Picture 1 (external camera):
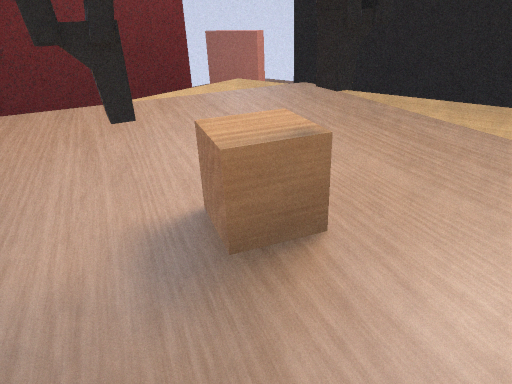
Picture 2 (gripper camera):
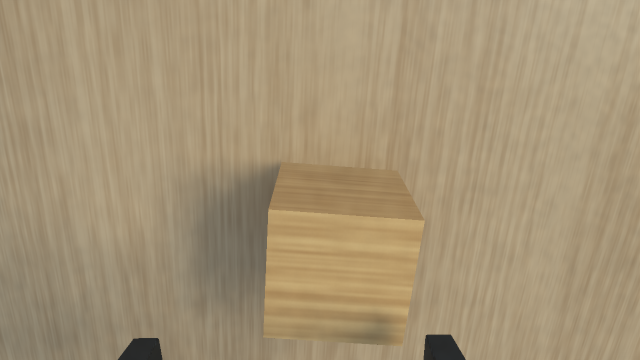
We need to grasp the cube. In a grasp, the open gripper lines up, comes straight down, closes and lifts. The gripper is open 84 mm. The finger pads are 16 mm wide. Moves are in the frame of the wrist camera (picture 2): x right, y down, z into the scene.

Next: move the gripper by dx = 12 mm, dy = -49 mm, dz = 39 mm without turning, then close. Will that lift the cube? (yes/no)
yes
